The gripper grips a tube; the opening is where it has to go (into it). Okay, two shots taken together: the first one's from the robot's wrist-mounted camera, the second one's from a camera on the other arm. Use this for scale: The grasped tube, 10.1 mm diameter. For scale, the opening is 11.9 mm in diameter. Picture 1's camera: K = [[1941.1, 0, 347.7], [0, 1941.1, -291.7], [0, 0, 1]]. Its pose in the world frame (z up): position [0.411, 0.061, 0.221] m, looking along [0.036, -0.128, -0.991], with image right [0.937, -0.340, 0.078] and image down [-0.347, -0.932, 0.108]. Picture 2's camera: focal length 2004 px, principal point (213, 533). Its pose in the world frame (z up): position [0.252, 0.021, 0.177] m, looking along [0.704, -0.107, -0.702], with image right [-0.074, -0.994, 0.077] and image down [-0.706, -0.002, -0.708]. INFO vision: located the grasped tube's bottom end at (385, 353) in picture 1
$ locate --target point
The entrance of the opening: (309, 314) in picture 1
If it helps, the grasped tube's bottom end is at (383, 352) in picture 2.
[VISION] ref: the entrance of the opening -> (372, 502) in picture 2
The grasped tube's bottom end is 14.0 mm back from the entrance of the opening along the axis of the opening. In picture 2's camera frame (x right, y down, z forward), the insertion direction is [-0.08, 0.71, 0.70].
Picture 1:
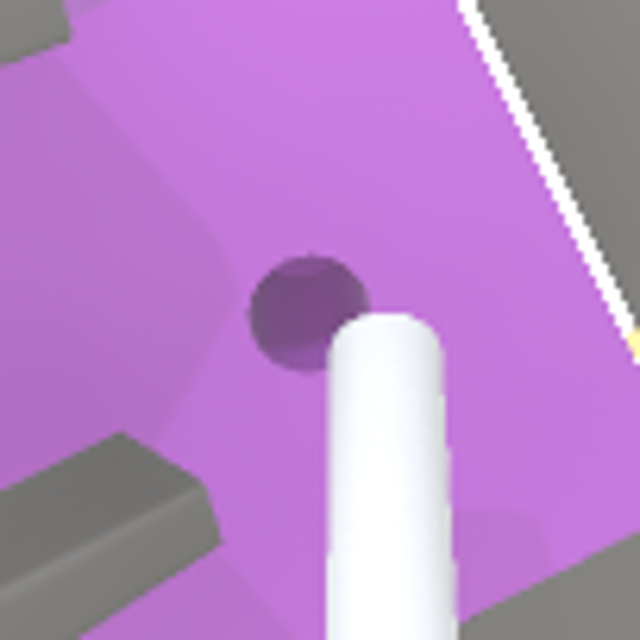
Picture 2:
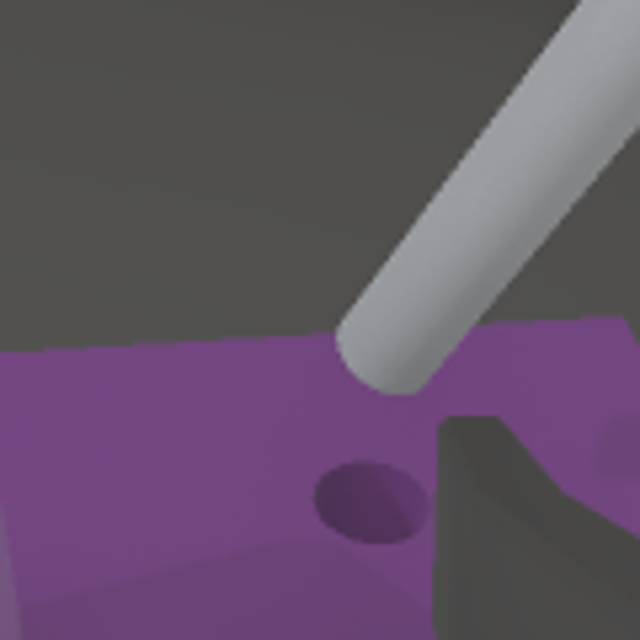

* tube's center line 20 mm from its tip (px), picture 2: (486, 221)
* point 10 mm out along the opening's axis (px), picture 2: (385, 427)
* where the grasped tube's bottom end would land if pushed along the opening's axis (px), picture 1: (371, 291)
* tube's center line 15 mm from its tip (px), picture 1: (388, 489)
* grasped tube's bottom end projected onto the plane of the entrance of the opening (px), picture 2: (364, 458)

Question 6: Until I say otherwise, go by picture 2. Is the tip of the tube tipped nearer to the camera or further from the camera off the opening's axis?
further

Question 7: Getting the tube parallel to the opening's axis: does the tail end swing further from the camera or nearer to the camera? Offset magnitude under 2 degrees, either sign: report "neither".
further
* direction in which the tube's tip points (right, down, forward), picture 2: [-0.40, 0.52, 0.75]
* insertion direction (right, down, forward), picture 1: [-0.08, -0.11, 0.99]

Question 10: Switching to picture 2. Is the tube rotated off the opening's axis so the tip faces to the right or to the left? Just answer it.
left

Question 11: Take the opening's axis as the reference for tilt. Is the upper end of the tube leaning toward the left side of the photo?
No

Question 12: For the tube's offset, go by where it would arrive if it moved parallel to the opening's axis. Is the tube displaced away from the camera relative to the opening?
Yes

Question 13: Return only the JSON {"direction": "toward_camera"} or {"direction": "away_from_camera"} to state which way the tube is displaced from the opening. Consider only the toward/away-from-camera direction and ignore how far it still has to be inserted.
{"direction": "away_from_camera"}
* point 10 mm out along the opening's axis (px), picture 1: (316, 359)

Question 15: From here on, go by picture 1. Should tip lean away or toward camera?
away

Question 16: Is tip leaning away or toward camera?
toward

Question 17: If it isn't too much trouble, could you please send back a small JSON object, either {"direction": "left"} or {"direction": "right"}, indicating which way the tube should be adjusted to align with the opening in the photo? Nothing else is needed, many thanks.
{"direction": "left"}
